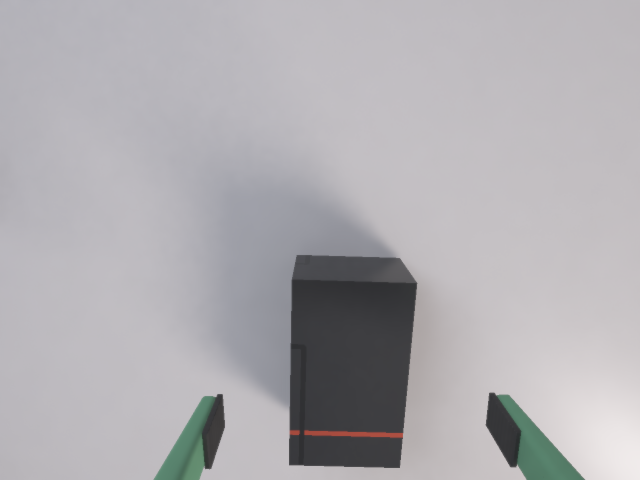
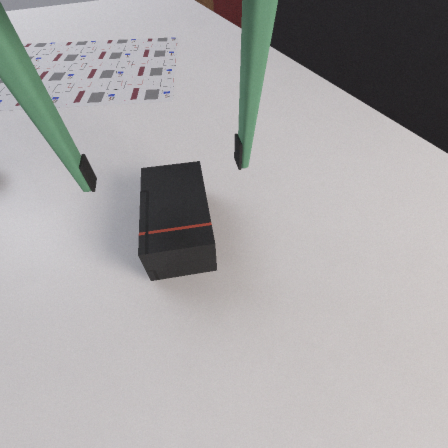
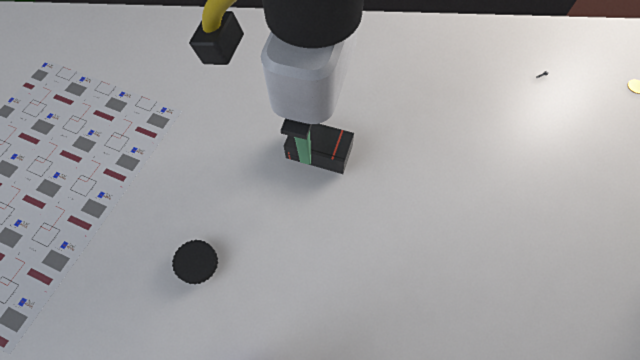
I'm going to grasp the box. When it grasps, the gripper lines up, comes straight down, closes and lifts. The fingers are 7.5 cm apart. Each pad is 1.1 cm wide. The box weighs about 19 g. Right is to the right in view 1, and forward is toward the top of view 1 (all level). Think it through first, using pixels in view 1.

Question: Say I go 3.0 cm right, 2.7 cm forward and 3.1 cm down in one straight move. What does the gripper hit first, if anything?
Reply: Path of the gripper's tip: [355, 409] to [435, 281]
Height above the table: 4.6 cm to 1.5 cm
After 3.2 cm, a finger hits the box at [292, 340].
Answer: The box
